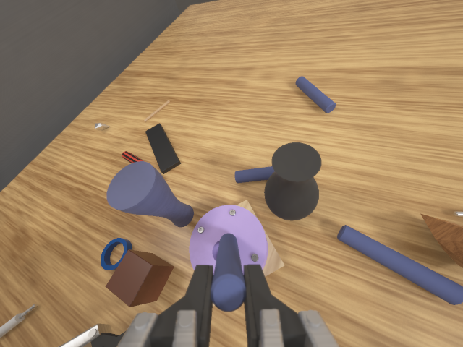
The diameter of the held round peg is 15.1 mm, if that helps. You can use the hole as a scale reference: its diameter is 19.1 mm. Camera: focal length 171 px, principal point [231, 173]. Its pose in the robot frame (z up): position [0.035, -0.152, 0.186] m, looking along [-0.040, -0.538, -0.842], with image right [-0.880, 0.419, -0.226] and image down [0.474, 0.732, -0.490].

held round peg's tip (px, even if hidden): [228, 241]
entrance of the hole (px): [222, 251]
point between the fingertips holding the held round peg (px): [228, 277]
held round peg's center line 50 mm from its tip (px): [228, 266]
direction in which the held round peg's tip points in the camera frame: [-0.02, 0.11, 0.99]

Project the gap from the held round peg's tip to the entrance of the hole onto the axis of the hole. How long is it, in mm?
Unclear from this far: probably 0 to 9 mm. A closer look would settle it.
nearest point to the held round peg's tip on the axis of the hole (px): [221, 250]
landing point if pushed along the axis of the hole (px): [229, 242]

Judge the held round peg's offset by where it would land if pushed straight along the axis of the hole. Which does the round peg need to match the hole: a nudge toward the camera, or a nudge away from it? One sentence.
It needs a nudge away from the camera.

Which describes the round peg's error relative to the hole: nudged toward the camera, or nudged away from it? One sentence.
It's nudged toward the camera.

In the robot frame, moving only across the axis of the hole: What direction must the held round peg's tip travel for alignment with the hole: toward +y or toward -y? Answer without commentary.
+y

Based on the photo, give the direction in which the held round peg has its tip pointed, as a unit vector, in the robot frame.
[0.03, -0.46, -0.89]

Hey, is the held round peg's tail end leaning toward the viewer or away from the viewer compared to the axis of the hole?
toward

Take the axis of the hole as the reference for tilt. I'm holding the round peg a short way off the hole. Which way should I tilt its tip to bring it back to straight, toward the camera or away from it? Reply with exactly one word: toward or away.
toward

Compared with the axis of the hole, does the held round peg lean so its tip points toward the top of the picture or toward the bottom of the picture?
up

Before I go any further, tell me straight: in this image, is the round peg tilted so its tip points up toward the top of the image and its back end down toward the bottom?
Yes

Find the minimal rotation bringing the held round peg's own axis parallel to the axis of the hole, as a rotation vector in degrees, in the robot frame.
[28, 2, 0]
